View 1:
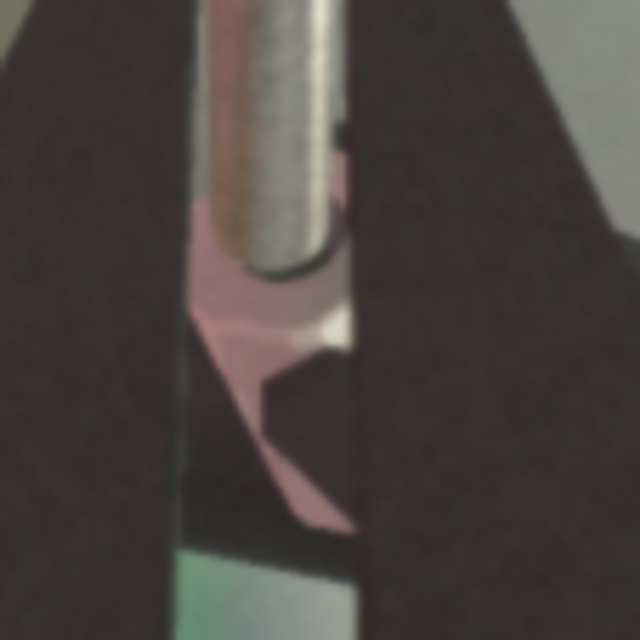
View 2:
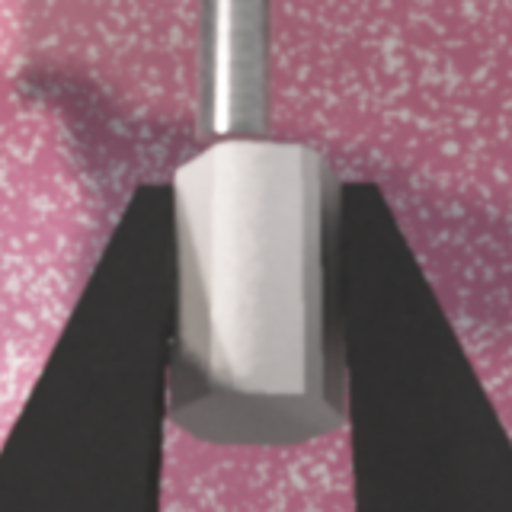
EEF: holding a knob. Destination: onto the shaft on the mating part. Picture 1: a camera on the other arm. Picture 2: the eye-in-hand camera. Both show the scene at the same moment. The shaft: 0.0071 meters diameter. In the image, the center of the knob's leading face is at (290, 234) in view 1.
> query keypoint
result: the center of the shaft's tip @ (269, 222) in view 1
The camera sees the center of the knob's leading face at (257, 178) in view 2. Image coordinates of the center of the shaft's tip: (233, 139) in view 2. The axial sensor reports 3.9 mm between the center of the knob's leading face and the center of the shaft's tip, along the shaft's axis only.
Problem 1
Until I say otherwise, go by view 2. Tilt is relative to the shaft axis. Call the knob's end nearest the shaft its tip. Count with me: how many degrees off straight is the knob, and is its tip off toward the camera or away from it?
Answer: 17 degrees, away from the camera.
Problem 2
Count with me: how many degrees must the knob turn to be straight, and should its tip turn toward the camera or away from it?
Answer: 17 degrees, toward the camera.
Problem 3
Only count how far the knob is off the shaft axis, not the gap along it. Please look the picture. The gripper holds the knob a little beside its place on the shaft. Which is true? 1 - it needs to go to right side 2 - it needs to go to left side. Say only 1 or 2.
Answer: 2
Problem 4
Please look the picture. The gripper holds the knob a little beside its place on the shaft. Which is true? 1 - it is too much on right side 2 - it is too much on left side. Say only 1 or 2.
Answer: 1
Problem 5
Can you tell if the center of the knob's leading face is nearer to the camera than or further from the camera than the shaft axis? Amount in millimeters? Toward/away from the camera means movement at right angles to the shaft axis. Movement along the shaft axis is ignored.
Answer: nearer, 1.3 mm
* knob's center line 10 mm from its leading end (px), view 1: (333, 328)
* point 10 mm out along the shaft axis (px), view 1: (268, 325)
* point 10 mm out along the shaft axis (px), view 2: (231, 245)
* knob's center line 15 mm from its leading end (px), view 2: (257, 329)
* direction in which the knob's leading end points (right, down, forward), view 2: [0.01, -0.91, 0.42]
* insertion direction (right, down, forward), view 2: [0.02, -0.99, 0.14]
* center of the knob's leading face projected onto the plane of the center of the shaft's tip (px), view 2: (258, 136)
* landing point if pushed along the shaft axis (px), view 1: (291, 193)
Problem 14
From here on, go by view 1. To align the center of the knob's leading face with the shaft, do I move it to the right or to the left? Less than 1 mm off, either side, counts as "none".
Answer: left
